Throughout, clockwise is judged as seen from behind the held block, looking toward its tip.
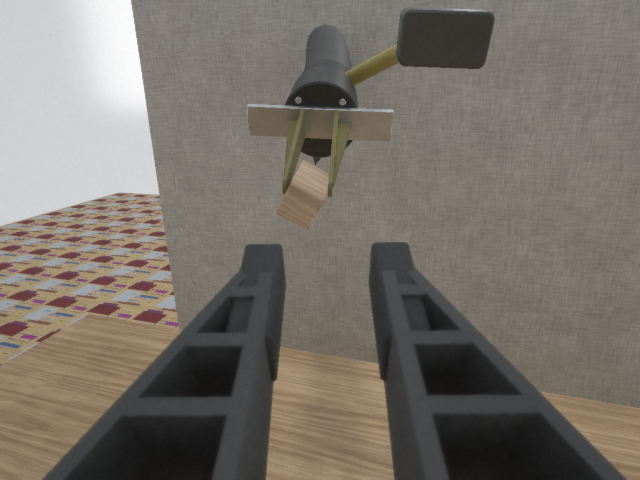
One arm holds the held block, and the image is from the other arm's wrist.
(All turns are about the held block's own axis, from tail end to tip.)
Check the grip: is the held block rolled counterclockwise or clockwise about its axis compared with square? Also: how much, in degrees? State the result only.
Counterclockwise, 25 degrees
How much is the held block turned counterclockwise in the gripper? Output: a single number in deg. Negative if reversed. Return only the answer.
+25
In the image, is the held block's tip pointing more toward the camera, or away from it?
Toward
